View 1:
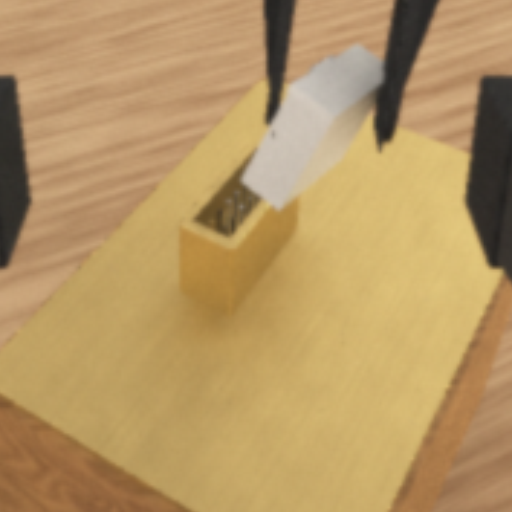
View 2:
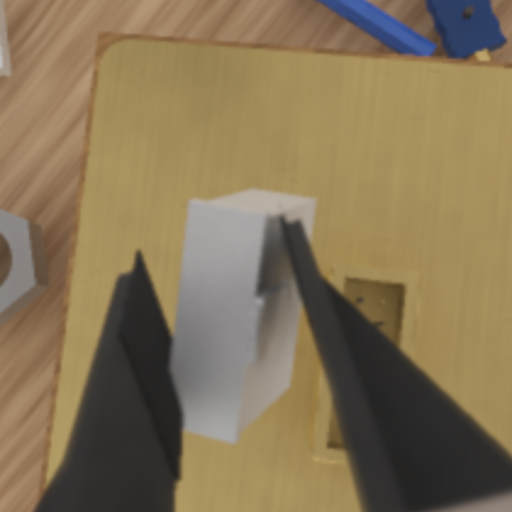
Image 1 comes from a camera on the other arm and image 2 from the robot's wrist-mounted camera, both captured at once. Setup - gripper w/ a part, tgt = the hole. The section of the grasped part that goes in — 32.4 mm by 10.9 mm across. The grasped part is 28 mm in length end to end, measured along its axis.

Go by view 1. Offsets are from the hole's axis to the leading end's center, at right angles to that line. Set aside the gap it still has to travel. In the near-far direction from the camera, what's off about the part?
It's too near the camera.
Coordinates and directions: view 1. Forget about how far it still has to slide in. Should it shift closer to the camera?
No
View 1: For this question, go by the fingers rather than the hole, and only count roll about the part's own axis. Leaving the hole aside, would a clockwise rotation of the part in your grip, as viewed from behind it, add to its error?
Yes
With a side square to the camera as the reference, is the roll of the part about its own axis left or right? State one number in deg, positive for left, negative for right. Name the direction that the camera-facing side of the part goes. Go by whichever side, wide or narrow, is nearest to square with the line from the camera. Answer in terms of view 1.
12.6
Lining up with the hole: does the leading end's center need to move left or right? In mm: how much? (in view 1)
12.0 mm left
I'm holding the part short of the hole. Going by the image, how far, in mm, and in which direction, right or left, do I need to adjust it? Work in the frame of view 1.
12.0 mm, left
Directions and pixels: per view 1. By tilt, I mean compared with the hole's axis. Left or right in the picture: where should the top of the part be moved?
Left
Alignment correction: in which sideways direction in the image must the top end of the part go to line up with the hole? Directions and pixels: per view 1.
Left
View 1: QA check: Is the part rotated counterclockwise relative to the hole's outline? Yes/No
No
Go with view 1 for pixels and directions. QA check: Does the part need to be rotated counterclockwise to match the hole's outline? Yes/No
Yes
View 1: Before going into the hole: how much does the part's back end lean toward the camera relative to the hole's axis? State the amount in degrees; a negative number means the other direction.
-6.5
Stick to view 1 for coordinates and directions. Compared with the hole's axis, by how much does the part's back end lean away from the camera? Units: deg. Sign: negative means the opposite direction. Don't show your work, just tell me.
6.5
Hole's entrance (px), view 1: (243, 190)
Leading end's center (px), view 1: (293, 170)
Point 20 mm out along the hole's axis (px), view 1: (246, 134)
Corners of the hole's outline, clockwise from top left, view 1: (255, 147), (292, 162), (230, 238), (191, 220)
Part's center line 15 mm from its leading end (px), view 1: (321, 121)
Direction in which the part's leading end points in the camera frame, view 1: [-0.39, 0.77, 0.50]
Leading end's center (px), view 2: (271, 288)
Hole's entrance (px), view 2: (366, 365)
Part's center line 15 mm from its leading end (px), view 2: (242, 305)
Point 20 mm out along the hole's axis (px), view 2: (377, 370)
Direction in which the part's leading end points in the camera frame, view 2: [0.44, -0.13, 0.89]
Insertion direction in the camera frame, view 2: [0.15, 0.09, 0.98]
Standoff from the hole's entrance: 26.7 mm
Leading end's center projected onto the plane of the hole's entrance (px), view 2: (272, 294)
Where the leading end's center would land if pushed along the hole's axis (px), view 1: (286, 247)
